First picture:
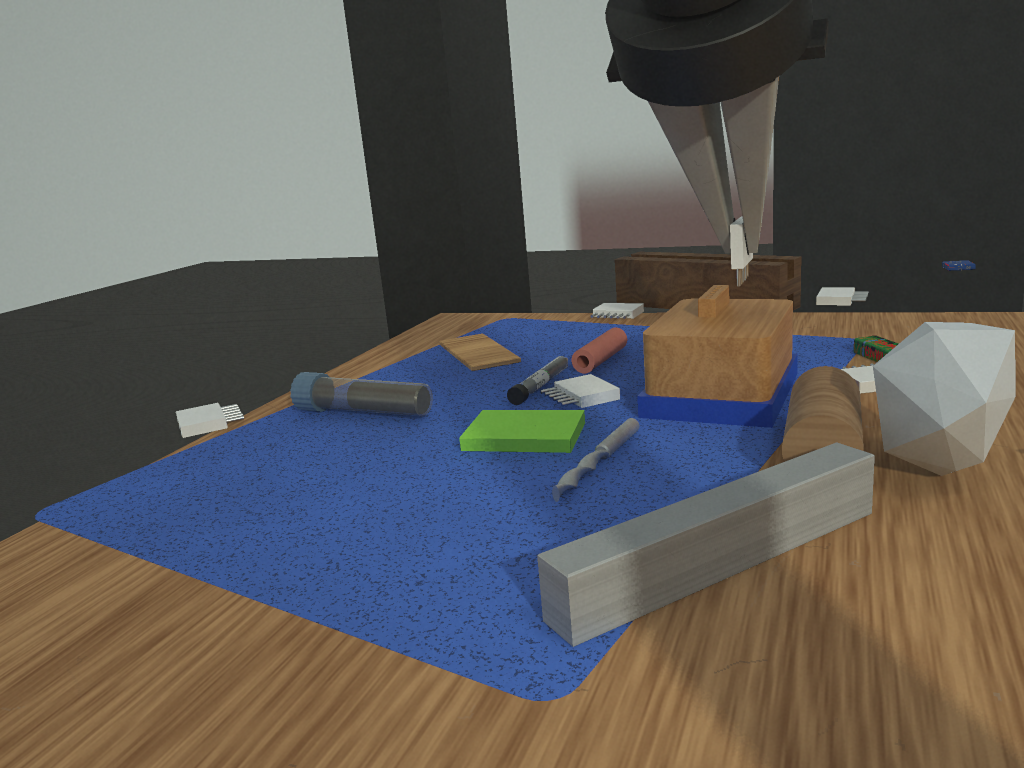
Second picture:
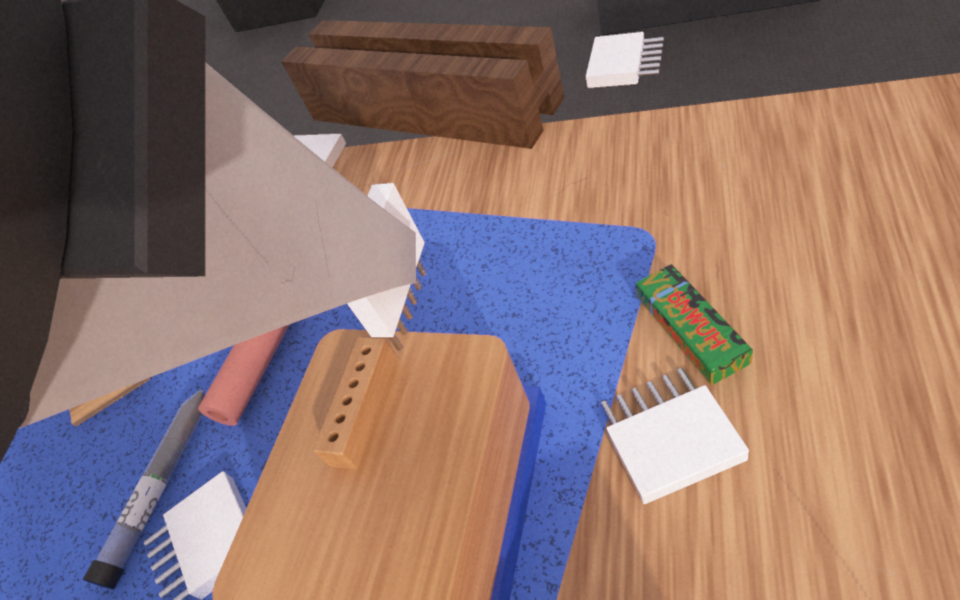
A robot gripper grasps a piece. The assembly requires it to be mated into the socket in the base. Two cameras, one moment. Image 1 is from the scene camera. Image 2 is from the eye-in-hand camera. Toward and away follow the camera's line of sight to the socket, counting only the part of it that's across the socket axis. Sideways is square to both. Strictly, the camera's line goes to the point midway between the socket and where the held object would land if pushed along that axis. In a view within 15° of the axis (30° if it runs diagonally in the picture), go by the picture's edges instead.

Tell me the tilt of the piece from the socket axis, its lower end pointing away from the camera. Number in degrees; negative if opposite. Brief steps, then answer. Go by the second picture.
Lower end at (412, 309)
10 mm back along its center line: (398, 286)
If it were straight, that would be at (399, 286)
The difference has a component of 0.4 px away from the camera
At about 2.68 px/mm, that's 0.4 / 2.68 = 0.1 mm
Its top leans asin(0.1 / 10) = 1° that way, so its lower end points toward the camera
=> -1

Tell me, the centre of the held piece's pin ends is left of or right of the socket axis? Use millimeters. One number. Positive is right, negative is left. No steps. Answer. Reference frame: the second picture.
+25.8

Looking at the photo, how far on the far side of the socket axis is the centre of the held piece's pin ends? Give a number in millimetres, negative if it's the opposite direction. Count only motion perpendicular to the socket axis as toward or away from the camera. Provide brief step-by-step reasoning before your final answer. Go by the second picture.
The second picture: lower end at (412, 309), socket at (350, 391)
The first picture: lower end at (743, 281), socket at (713, 291)
Let g be the gap along the axis, d the offset away from the second picture's camera, and s the offset to the right in the second picture
s ≈ 25.8 mm
In the second picture it looks 6.7 mm out along the axis: 0.65 g + 0.76 d - 0.09 s = 6.7
In the first picture it looks 5.0 mm out along the axis: 0.98 g + 0.17 d + 0.11 s = 5.0
Solving: g = 0.2 mm, d = 11.7 mm
=> +11.7
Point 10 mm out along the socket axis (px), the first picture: (713, 272)
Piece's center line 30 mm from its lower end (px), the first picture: (741, 224)
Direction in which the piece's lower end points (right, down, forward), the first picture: [0.11, 0.95, 0.29]
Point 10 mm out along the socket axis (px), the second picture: (333, 371)
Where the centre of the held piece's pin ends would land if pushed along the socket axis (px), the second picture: (412, 309)
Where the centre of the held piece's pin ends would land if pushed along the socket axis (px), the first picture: (743, 281)

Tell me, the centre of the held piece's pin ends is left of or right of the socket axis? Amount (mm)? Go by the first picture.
Right, 14.7 mm

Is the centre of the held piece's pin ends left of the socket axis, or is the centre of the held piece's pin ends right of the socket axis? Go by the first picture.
Right

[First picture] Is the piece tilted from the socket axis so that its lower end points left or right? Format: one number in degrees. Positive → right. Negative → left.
+1
